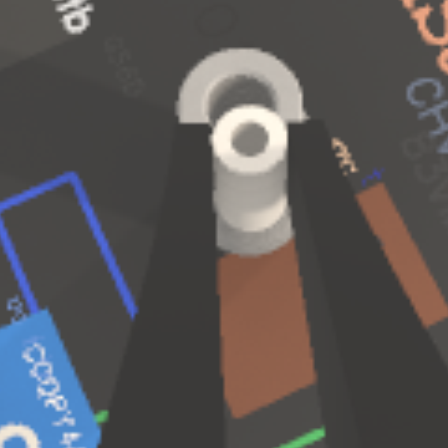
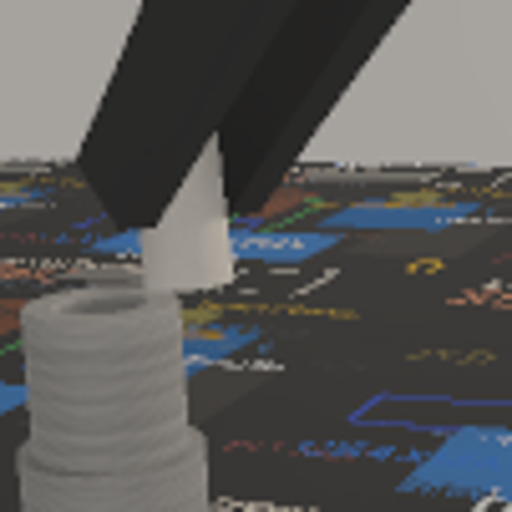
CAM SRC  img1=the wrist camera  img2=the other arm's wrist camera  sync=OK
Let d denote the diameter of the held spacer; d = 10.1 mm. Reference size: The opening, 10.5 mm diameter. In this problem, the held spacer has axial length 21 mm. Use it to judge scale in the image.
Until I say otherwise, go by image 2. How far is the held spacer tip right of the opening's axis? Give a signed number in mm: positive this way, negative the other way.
+10.8
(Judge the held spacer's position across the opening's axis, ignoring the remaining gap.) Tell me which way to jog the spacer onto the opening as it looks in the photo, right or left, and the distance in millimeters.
Left, 10.8 millimeters
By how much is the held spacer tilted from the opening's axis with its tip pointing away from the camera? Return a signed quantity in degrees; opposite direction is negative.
-5.6
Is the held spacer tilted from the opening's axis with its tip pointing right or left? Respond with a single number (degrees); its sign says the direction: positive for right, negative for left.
+2.9
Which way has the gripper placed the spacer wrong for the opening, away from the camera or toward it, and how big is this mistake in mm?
Toward the camera, 12.6 mm.
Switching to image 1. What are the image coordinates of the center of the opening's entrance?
(240,104)
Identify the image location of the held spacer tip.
(251,199)
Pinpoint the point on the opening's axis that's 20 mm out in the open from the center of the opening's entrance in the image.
(235,55)
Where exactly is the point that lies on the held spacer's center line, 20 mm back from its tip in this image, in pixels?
(249,143)
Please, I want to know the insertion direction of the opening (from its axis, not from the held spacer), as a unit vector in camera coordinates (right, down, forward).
[0.05, 0.40, 0.92]
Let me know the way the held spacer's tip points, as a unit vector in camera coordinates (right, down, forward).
[0.03, 0.50, 0.87]
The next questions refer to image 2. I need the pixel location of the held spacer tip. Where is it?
(190,284)
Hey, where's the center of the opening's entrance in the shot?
(99,303)
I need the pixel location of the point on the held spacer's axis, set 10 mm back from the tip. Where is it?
(179,198)
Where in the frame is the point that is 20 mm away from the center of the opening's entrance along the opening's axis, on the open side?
(87,141)
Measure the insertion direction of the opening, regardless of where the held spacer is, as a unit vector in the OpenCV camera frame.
[0.07, 0.98, 0.19]
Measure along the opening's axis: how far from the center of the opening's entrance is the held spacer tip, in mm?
4.4 mm
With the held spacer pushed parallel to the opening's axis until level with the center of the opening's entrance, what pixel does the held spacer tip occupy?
(192,321)
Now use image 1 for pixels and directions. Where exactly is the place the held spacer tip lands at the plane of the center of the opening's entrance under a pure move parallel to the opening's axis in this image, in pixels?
(252,207)
